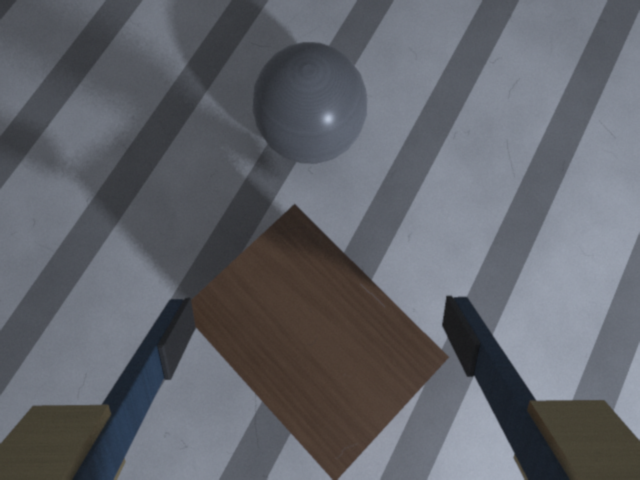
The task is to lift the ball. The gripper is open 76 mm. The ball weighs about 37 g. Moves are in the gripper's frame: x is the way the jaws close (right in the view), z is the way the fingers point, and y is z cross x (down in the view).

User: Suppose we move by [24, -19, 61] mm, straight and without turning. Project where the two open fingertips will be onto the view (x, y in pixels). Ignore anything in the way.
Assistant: [284, 193] and [460, 191]

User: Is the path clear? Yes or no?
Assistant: No

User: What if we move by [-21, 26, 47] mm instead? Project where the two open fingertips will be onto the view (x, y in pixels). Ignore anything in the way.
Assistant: [185, 301] and [356, 299]

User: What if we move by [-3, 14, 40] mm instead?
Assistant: [219, 285] and [401, 284]

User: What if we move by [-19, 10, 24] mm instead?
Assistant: [164, 298] and [368, 296]

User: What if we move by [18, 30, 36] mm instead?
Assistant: [270, 322] and [449, 321]

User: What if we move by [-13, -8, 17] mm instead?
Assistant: [165, 265] and [391, 263]
